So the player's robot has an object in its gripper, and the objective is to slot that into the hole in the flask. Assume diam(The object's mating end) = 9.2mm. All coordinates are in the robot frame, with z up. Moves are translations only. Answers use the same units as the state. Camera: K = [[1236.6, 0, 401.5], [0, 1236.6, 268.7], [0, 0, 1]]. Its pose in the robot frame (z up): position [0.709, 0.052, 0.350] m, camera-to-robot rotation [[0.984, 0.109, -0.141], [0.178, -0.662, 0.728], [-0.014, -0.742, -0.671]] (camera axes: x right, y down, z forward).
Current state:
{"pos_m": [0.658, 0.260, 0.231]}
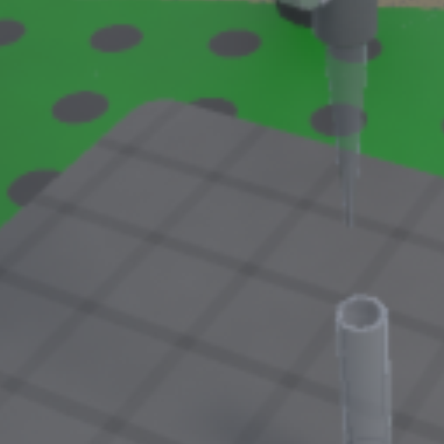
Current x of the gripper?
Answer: 0.658 m
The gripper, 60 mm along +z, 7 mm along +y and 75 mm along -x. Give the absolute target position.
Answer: [0.583, 0.267, 0.291]
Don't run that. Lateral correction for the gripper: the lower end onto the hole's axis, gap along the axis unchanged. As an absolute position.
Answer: [0.660, 0.259, 0.231]
